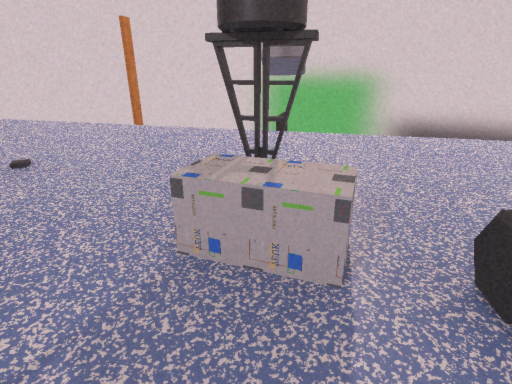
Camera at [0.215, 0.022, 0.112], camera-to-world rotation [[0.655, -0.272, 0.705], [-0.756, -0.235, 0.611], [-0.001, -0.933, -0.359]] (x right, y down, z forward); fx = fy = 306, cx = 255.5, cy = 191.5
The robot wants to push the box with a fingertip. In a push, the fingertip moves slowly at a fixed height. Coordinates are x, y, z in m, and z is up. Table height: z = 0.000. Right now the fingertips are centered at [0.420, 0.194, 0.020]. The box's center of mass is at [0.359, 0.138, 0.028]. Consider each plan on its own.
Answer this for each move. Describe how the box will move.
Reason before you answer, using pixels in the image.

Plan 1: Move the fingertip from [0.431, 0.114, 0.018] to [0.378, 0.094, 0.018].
Center of mass: [266, 210]
Path: [347, 201] to [340, 234]
Looking along the push, its line passes 0.048 m left of the center of mass.
Pushing on the left turns it clockwise.
Answer: It slides, and turns clockwise by about 25° (seen from above).

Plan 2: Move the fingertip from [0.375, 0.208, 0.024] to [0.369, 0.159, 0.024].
Center of mass: [266, 210]
Path: [214, 185] to [252, 203]
Looking along the push, its line passes 0.007 m left of the center of mass.
The fingertip meets that side 62° from head-on, so it slides along it, and the force ends up right of the center of mass.
That turns it counterclockwise.
Answer: It slides, and turns counterclockwise by about 5° (seen from above).

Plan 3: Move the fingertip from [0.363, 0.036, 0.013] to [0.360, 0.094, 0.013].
Center of mass: [266, 210]
Path: [434, 292] to [324, 252]
Looking along the push, its line passes 0.001 m left of the center of mass.
That leaves almost no lever to turn it.
Answer: It slides along with almost no turn.
